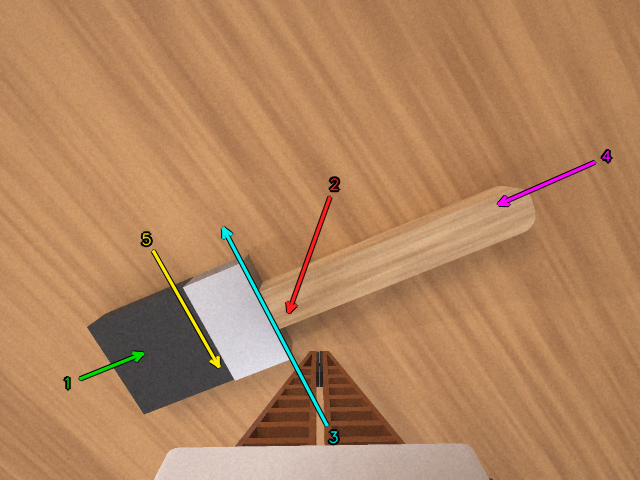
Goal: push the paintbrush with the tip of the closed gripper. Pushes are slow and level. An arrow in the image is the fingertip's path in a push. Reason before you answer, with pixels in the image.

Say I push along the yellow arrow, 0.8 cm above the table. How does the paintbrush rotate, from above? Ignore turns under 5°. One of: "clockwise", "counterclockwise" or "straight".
Center of mass: (272, 304)
Path: (153, 251) to (218, 366)
Looking along the push, its line passes 3.4 cm right of the center of mass.
Pushing on the right turns it counterclockwise.
Answer: counterclockwise
